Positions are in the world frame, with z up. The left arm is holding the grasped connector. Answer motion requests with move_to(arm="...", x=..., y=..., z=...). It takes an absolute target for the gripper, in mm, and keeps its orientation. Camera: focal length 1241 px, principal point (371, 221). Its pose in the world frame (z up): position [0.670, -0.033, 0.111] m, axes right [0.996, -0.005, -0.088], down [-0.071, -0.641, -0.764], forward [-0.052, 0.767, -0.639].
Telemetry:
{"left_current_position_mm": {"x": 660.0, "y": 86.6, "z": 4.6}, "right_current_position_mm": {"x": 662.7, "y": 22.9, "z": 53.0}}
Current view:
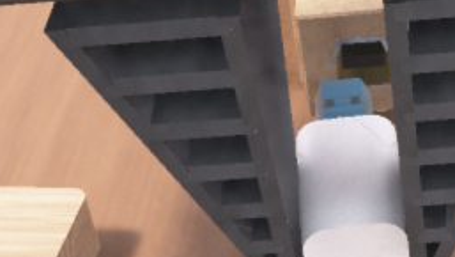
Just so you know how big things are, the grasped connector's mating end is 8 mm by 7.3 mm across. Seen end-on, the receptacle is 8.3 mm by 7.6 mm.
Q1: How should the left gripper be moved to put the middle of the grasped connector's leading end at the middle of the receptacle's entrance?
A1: move_to(arm="left", x=662.9, y=95.8, z=4.5)

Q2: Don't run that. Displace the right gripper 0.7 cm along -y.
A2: move_to(arm="right", x=662.7, y=15.9, z=53.0)
